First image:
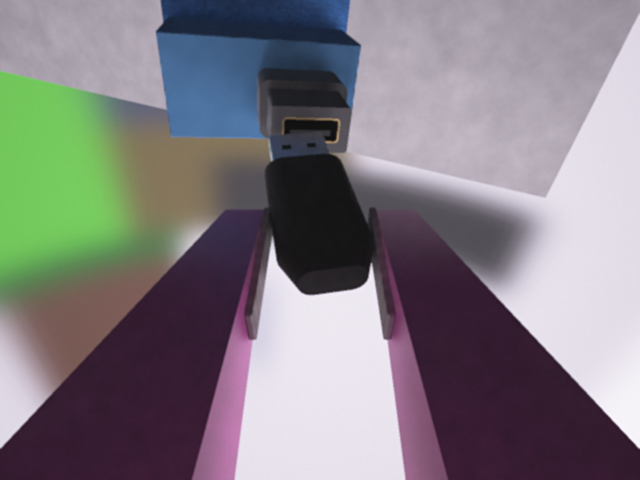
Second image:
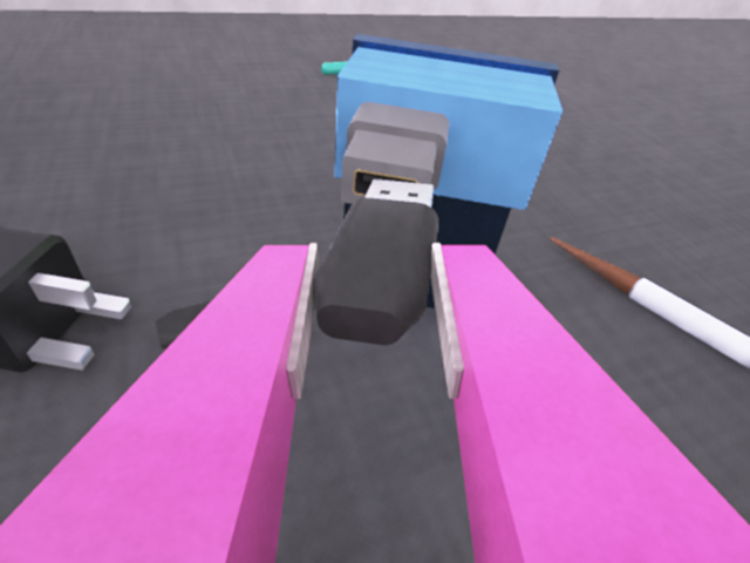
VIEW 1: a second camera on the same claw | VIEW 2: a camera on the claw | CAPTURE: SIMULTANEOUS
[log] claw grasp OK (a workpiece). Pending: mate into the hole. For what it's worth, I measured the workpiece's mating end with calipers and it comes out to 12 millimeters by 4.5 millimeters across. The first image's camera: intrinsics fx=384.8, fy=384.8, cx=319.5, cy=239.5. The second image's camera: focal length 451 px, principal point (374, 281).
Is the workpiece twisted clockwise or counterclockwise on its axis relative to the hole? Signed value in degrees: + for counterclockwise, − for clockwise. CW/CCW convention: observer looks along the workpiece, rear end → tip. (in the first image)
5
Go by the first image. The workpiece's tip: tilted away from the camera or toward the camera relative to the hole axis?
Toward
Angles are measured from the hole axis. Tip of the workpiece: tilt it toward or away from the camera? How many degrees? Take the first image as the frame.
Away, 6°
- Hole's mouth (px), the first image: (311, 130)
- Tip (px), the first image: (295, 142)
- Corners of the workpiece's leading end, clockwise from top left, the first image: (268, 135), (321, 131), (321, 148), (269, 153)
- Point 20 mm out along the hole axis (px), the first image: (327, 170)
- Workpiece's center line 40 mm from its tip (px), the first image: (332, 274)
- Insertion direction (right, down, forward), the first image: [-0.18, -0.60, 0.78]
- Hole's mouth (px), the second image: (384, 186)
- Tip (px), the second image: (402, 192)
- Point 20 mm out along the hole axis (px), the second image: (366, 244)
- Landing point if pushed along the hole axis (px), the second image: (404, 184)
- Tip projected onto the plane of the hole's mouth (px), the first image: (293, 136)
